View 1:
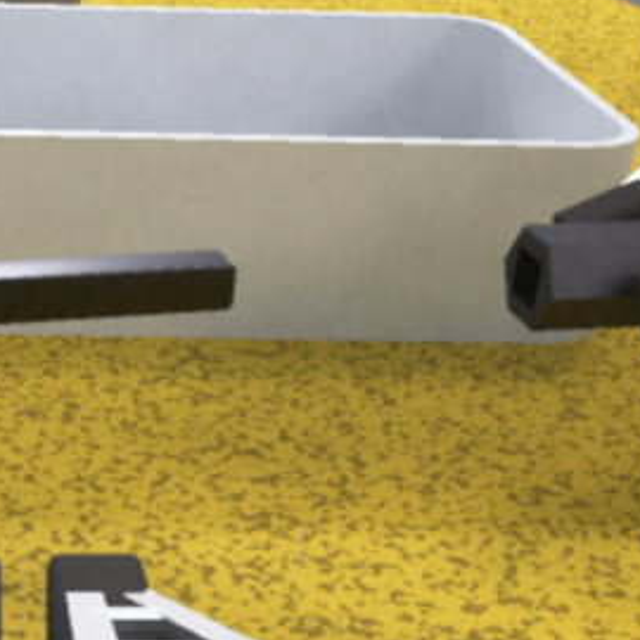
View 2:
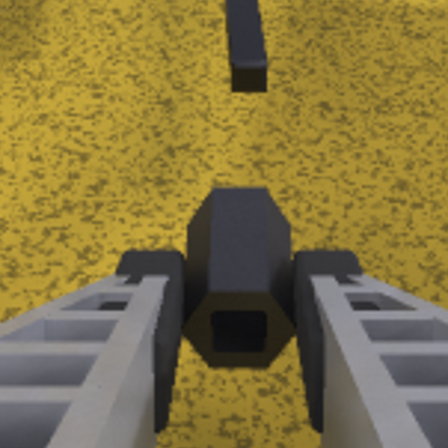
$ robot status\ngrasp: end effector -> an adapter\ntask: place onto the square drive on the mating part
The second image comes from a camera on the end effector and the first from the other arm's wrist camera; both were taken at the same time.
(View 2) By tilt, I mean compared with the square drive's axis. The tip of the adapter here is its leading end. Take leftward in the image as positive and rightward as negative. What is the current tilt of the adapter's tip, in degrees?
-3°
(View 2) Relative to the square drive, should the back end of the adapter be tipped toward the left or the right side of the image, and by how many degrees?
Toward the right side, 3 degrees
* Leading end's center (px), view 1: (526, 278)
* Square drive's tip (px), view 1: (229, 279)
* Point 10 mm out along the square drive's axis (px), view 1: (300, 275)
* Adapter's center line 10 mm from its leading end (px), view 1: (595, 275)
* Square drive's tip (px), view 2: (249, 79)
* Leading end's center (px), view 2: (238, 223)
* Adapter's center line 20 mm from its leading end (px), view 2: (238, 318)
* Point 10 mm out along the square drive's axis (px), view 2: (253, 108)
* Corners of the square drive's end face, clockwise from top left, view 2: (234, 66), (265, 65), (264, 92), (234, 92)
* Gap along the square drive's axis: 40.9 mm
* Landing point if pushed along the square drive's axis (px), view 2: (227, 83)
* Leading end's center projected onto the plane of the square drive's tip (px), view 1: (238, 295)
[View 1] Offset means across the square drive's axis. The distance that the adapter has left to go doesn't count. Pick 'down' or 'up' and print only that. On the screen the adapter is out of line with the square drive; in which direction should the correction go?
up
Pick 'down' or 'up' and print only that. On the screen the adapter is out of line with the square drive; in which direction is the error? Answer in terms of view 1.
down
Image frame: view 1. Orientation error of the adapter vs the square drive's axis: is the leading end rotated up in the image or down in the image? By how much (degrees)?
Up, 1°
